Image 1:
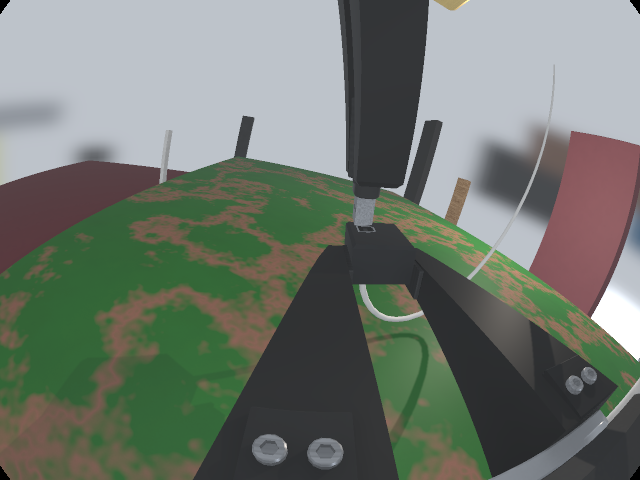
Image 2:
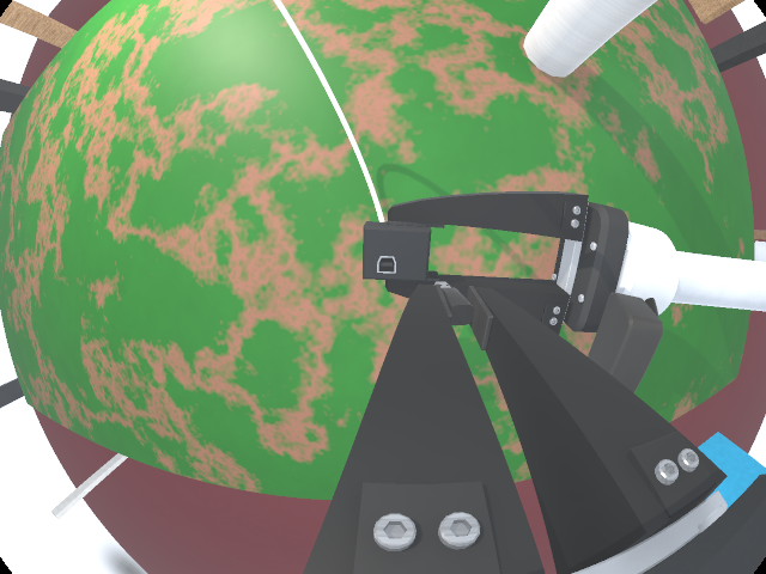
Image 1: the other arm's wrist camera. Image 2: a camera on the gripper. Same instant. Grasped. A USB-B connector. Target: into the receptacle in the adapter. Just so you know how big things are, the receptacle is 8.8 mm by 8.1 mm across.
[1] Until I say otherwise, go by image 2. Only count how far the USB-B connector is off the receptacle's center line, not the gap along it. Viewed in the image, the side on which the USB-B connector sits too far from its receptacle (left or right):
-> Right

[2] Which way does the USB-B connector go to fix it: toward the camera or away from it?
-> Toward the camera, 14.1 mm.

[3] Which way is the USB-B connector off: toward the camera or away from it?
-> Away from the camera, 14.1 mm.

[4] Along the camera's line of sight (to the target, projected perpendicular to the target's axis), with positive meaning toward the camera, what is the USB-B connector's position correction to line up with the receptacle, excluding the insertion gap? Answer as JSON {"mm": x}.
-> {"mm": 14.1}

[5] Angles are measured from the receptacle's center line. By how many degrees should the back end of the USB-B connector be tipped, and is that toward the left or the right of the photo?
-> 8°, toward the left.

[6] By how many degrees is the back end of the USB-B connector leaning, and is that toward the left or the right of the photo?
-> 8°, toward the right.

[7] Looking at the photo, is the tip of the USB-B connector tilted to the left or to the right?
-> To the left.
